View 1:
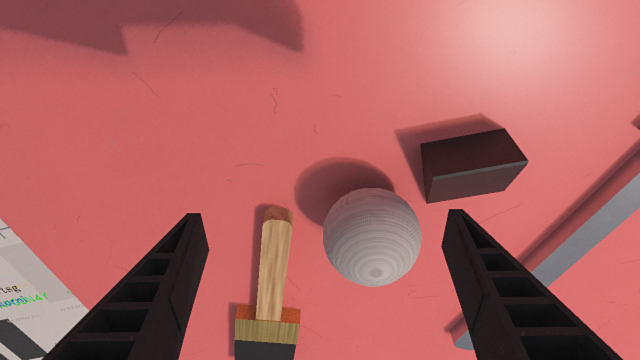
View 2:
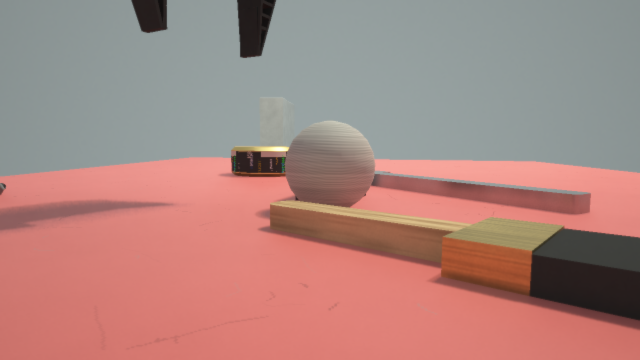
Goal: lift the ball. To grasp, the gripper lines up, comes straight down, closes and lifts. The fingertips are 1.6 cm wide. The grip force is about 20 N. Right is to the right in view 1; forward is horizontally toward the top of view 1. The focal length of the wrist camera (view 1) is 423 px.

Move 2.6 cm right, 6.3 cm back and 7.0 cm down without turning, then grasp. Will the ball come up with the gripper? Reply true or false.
true

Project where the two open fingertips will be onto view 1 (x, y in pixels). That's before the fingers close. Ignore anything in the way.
[300, 228] and [441, 226]

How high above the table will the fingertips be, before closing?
3.2 cm

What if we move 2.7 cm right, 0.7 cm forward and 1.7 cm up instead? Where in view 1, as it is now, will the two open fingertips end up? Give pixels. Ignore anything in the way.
[283, 254] and [560, 250]

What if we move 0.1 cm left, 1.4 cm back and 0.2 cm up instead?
[209, 267] and [437, 264]

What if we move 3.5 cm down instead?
[224, 170] and [423, 167]

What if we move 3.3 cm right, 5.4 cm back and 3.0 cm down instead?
[310, 273] and [479, 271]

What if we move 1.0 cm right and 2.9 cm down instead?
[247, 178] and [451, 175]

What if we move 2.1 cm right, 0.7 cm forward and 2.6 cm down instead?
[275, 168] and [488, 165]

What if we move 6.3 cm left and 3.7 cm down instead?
[65, 168] and [260, 164]

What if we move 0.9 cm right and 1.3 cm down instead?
[240, 206] and [462, 202]
